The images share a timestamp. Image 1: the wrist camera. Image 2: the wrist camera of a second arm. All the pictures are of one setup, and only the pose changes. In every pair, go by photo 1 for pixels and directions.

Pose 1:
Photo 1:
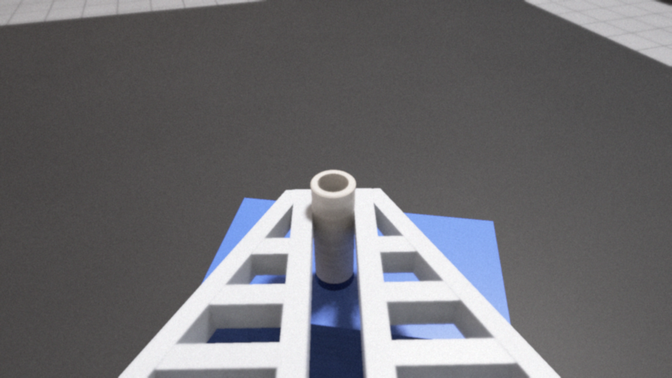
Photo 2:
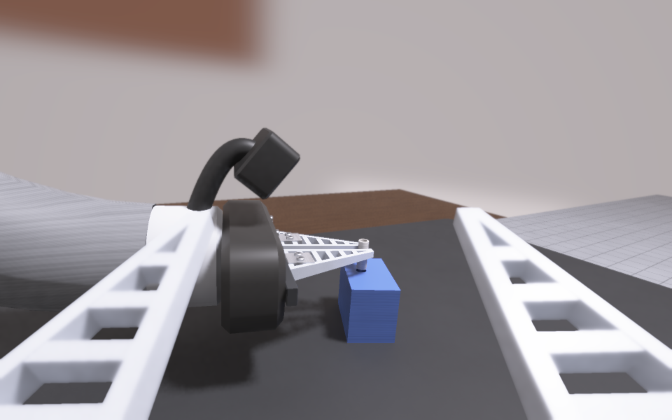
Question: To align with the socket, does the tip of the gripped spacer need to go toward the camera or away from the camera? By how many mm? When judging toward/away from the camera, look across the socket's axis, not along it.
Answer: 0.0 mm

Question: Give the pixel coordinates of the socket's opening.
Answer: (334, 275)

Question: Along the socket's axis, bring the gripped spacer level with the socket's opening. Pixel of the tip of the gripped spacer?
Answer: (334, 275)

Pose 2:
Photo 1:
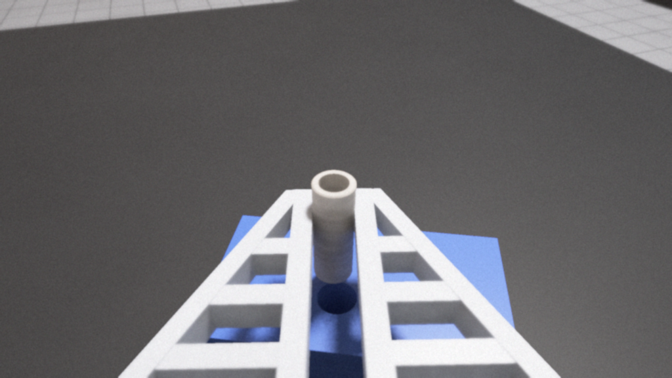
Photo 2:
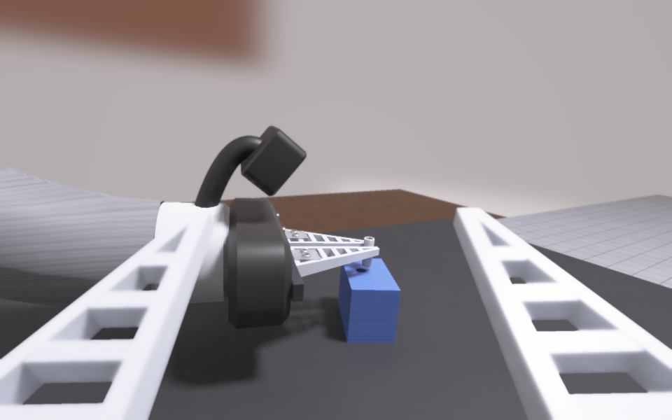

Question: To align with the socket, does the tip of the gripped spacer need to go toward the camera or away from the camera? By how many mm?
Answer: Toward, 4.2 mm

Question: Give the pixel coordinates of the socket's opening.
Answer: (336, 297)

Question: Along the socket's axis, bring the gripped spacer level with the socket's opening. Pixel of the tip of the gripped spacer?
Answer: (333, 280)

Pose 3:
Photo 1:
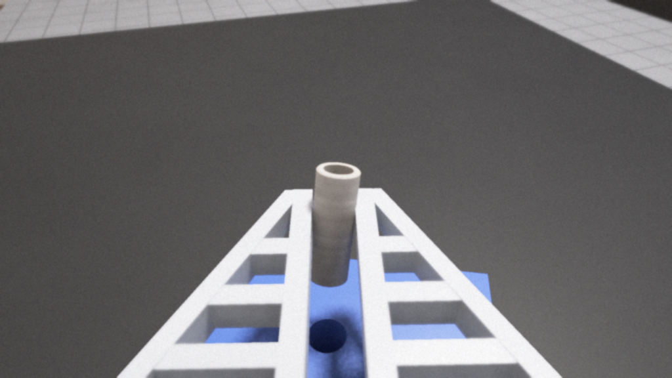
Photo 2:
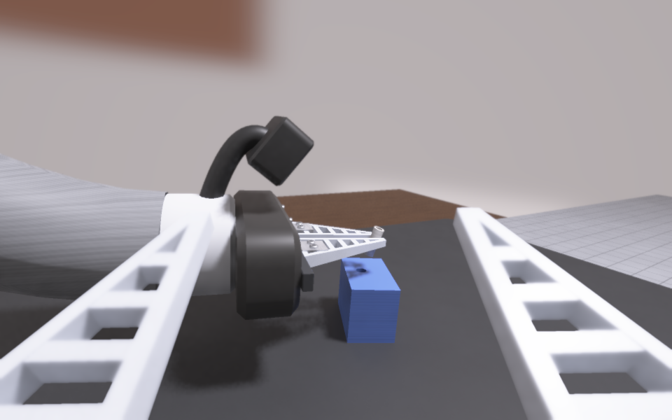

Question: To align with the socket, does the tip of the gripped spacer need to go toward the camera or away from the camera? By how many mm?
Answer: Toward, 4.1 mm

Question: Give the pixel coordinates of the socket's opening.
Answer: (326, 335)

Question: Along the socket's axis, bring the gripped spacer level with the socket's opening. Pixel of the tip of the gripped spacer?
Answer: (329, 317)

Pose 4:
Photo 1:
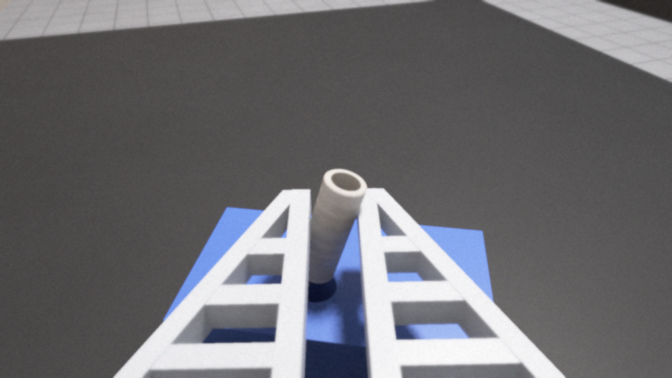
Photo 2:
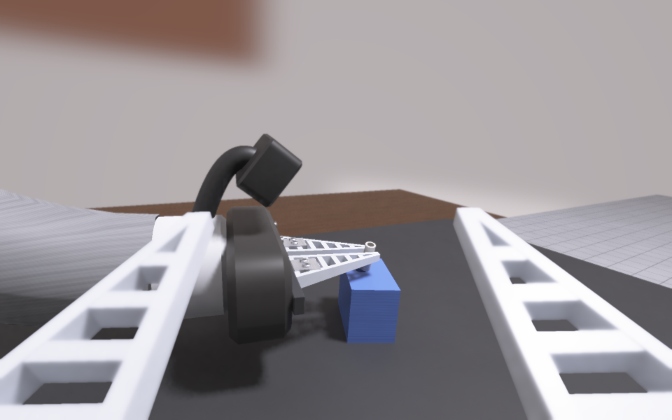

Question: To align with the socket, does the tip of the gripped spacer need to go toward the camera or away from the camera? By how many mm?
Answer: Toward, 3.1 mm

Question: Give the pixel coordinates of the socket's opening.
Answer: (316, 286)

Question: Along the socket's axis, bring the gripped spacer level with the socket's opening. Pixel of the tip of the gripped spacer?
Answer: (315, 274)

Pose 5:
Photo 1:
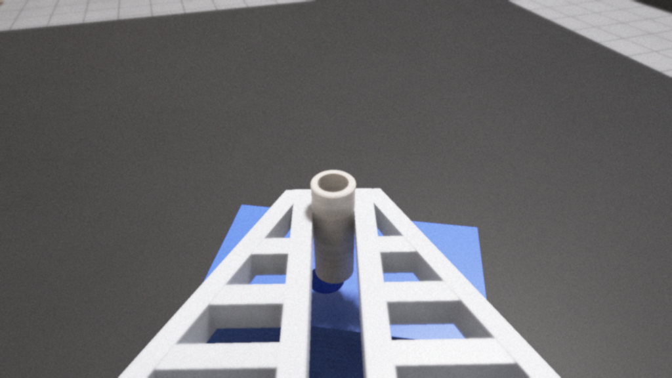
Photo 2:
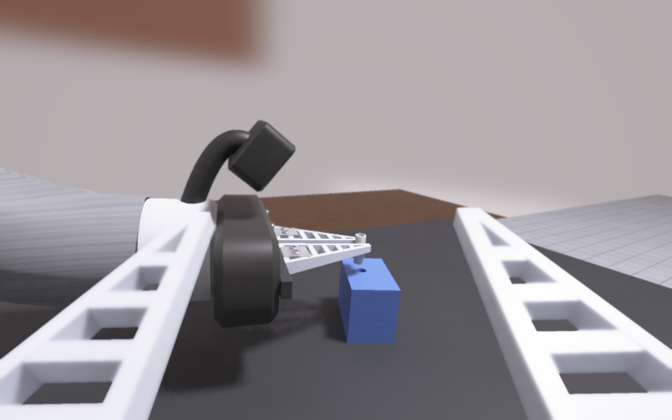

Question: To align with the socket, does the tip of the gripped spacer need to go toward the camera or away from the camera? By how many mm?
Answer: Away, 3.3 mm

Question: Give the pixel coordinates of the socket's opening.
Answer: (326, 279)

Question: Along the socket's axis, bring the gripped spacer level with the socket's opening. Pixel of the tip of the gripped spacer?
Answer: (334, 291)

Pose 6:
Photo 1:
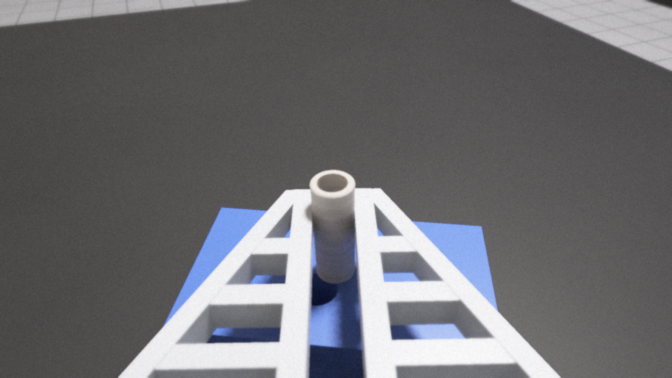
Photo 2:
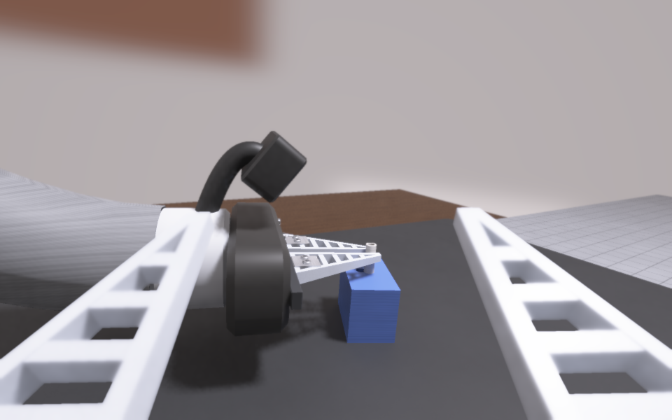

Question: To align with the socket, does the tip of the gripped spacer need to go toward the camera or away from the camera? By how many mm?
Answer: Toward, 4.6 mm

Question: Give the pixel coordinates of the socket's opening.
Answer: (317, 288)

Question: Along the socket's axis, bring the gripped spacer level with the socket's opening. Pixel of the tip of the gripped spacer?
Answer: (335, 269)
